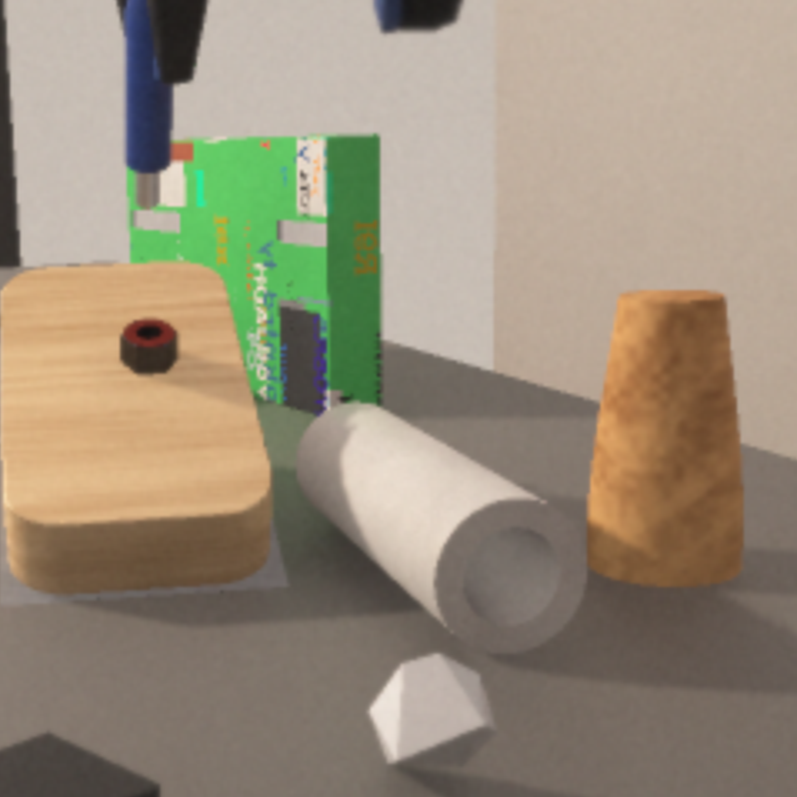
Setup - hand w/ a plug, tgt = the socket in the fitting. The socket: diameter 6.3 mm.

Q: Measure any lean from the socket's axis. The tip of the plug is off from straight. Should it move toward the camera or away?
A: toward
